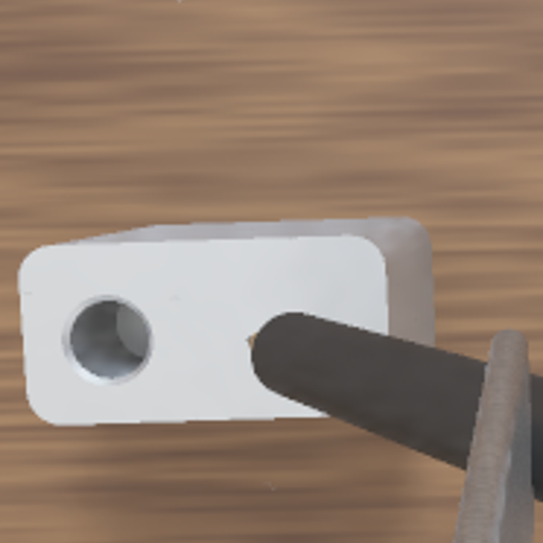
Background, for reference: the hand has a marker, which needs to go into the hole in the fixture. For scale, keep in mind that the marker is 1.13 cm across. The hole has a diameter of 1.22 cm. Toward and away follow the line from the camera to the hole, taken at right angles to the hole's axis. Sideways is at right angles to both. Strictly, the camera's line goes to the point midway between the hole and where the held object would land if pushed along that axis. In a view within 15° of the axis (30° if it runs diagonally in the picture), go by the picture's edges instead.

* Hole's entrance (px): (107, 340)
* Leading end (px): (251, 340)
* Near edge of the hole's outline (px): (143, 324)
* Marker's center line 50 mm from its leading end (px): (389, 386)
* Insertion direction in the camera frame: [0.00, -0.09, 1.00]
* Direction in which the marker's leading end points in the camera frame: [-0.53, -0.07, 0.84]
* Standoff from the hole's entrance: 17 mm
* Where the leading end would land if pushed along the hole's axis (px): (279, 325)
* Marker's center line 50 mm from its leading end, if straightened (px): (135, 401)
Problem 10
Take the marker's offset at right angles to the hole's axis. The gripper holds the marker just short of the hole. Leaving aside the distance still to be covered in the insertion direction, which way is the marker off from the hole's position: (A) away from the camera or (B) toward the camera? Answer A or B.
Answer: B
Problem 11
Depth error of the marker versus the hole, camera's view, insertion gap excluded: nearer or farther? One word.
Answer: nearer
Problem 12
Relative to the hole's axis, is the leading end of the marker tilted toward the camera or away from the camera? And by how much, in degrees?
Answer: Away, 30°
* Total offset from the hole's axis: 27 mm
